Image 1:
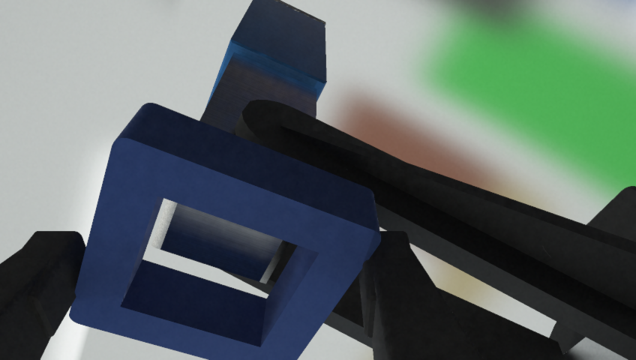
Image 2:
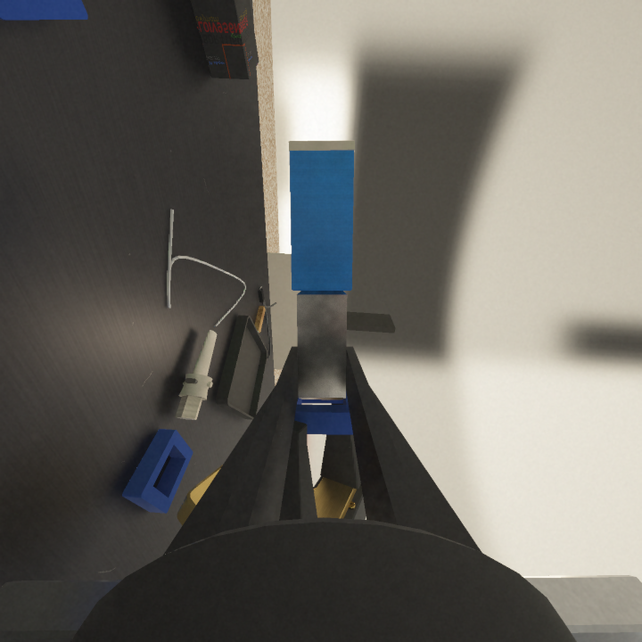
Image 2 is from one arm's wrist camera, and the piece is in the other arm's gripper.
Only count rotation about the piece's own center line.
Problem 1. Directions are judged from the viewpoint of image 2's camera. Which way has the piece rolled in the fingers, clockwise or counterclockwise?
Counterclockwise
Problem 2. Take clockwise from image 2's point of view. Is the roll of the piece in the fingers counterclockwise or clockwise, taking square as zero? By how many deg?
Counterclockwise, 25 degrees
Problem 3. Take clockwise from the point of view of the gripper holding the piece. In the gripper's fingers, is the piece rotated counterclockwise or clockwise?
Clockwise
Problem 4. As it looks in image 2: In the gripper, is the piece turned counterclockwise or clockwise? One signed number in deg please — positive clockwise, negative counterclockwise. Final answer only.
-25
